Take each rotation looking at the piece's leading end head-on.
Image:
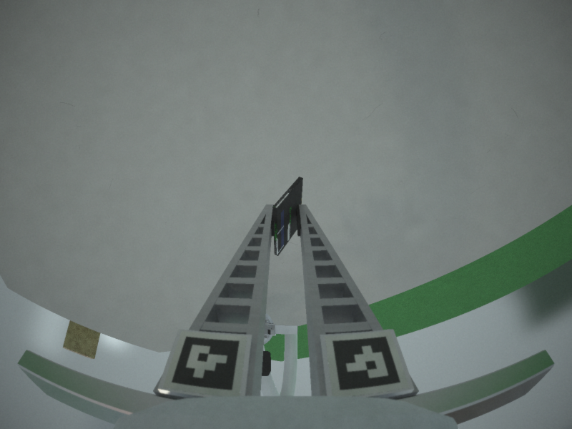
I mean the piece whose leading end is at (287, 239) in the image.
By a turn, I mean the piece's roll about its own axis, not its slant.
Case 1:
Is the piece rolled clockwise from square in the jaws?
No

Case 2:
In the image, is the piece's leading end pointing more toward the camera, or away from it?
Away
